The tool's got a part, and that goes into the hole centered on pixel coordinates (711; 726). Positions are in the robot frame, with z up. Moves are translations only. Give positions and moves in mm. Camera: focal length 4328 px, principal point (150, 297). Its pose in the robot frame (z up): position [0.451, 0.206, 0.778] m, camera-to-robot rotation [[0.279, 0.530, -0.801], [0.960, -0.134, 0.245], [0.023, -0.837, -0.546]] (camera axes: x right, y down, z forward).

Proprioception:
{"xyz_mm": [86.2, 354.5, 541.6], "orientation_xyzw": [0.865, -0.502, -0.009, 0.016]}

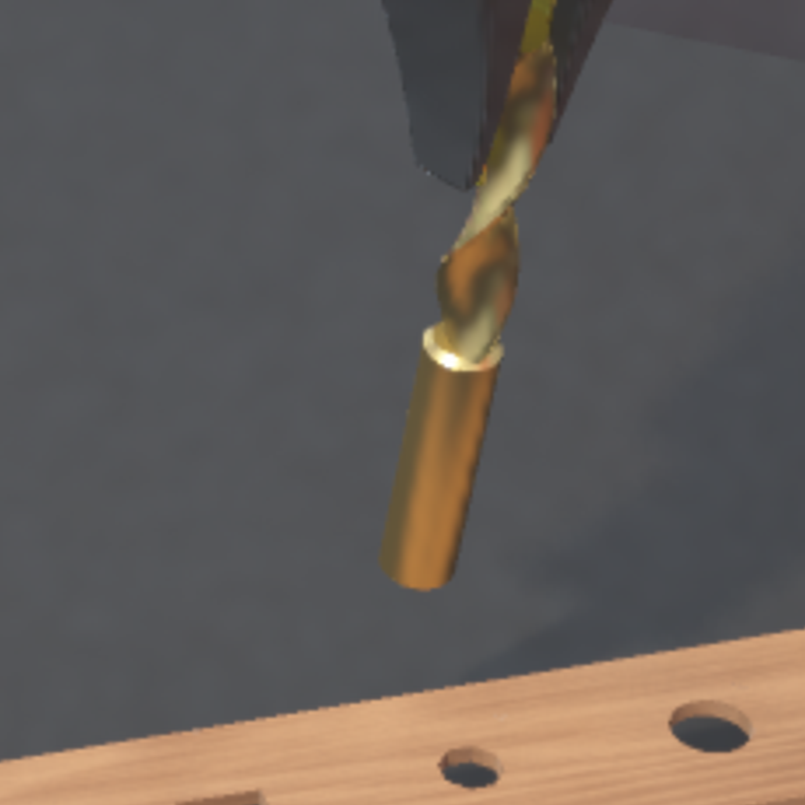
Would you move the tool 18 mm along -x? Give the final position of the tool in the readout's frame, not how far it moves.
[68.2, 354.5, 541.6]

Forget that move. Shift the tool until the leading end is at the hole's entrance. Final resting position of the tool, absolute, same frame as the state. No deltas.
[109.4, 382.0, 531.3]
